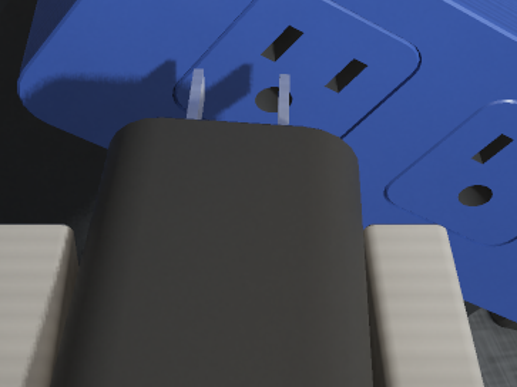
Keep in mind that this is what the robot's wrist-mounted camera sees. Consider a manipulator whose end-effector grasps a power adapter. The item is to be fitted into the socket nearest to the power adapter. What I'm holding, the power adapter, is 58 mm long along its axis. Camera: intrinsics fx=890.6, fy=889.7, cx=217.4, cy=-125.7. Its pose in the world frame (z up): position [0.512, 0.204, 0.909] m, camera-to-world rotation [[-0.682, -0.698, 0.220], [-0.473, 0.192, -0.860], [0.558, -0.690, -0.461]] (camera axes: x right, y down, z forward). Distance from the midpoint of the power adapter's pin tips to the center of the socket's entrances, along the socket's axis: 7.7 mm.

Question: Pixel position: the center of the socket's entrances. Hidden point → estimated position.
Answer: [295, 79]
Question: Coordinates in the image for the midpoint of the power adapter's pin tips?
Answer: [240, 110]
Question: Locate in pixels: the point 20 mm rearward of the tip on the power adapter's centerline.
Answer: [231, 220]
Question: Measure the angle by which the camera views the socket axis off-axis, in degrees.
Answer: 47
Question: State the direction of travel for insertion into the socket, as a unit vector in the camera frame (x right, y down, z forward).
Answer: [0.00, -0.56, 0.83]
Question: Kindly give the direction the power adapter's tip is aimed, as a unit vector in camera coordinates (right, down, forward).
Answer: [0.08, -0.51, 0.86]
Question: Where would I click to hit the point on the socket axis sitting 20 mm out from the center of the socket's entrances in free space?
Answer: [305, 184]
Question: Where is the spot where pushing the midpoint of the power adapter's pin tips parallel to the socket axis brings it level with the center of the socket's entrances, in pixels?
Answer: [239, 73]
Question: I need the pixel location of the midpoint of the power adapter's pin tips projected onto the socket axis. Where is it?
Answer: [298, 116]
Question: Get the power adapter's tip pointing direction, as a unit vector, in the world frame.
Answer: [0.49, -0.87, 0.01]
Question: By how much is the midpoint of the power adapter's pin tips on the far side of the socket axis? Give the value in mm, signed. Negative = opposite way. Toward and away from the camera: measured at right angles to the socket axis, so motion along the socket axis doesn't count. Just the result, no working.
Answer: -2.0
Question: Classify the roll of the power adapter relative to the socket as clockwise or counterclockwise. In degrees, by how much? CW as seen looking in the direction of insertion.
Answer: 34° counterclockwise
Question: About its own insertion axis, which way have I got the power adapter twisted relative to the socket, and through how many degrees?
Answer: Counterclockwise, through 34 degrees.
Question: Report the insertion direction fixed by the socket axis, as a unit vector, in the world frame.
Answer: [0.57, -0.82, 0.00]
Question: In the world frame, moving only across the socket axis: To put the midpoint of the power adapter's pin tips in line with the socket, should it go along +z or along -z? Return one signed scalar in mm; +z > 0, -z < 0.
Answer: +3.8
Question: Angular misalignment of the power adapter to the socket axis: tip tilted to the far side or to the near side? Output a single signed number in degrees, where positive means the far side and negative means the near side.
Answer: +3
